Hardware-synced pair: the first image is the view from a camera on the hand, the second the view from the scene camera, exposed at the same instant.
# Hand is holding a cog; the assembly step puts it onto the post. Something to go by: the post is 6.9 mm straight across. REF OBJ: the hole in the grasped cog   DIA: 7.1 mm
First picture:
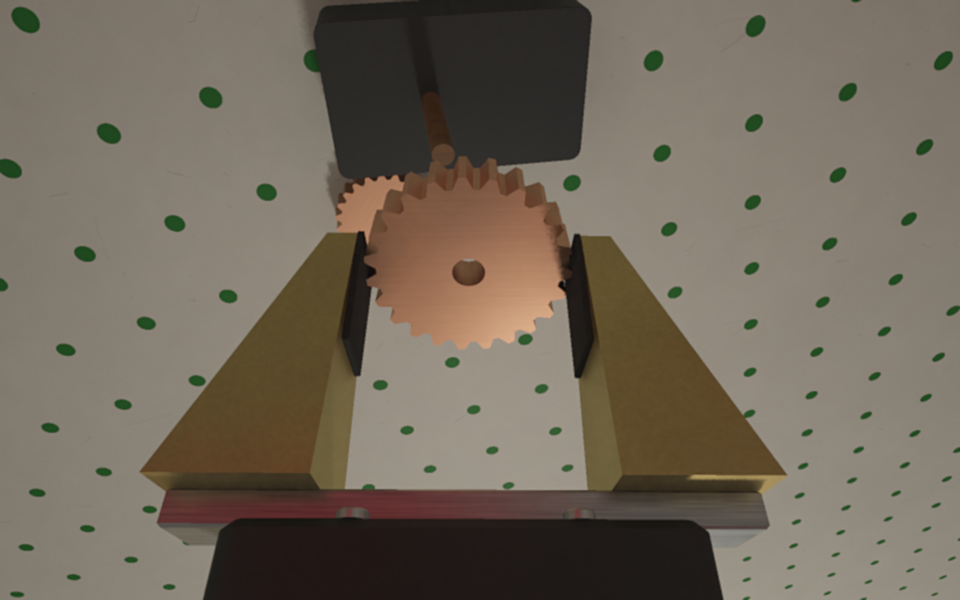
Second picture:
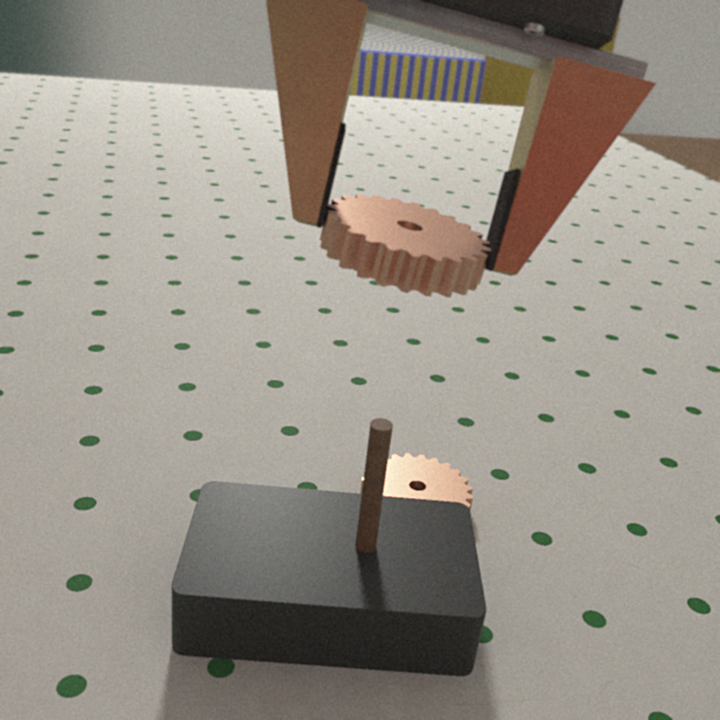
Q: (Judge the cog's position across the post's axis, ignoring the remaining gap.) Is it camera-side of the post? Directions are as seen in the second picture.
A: Yes.
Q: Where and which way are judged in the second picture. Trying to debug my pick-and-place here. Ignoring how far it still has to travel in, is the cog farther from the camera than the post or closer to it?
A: Closer
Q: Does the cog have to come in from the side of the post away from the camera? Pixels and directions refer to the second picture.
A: No
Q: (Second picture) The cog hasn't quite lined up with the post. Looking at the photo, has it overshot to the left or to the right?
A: It has overshot to the left.
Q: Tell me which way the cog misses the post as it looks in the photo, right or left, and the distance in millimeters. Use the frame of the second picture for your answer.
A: Left, 0.8 millimeters
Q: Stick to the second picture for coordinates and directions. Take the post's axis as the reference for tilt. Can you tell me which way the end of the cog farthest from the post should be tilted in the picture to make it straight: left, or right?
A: Left
